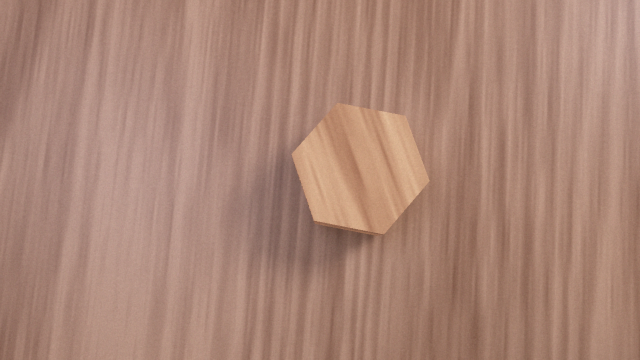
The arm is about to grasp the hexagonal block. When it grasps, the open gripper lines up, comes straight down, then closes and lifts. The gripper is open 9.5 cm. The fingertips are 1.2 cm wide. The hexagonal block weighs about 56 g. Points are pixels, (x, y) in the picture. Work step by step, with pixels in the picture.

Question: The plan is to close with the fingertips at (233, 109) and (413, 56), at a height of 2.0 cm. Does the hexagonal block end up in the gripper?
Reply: Way in: clear.
Between the pads: nothing. They close 0.9 cm to the side of it.
Answer: No
